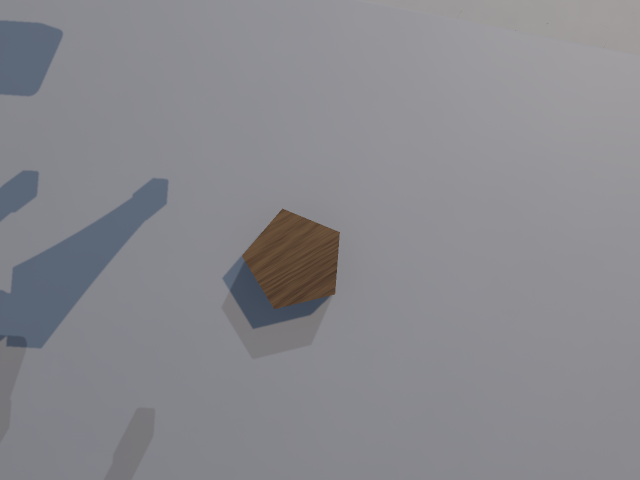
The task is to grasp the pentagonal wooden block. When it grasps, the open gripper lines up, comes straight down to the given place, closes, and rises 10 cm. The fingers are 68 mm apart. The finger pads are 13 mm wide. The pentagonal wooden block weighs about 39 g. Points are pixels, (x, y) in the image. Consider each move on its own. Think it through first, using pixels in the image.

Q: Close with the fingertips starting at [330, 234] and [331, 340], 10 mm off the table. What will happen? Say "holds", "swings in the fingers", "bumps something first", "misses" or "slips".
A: Way in: a finger hits the pentagonal wooden block at [319, 231].
Answer: bumps something first

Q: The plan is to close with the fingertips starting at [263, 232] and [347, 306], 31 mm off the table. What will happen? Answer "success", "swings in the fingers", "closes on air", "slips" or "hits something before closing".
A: Way in: clear.
Between the pads: nothing. They close 6 mm short of it.
Answer: closes on air

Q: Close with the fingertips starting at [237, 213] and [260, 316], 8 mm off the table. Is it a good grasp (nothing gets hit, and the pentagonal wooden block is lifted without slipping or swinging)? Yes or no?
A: Way in: clear.
The fingers overlap it by 17 mm from their tips.
They meet a corner or a slope.
That's too steep for friction to hold.
Answer: No
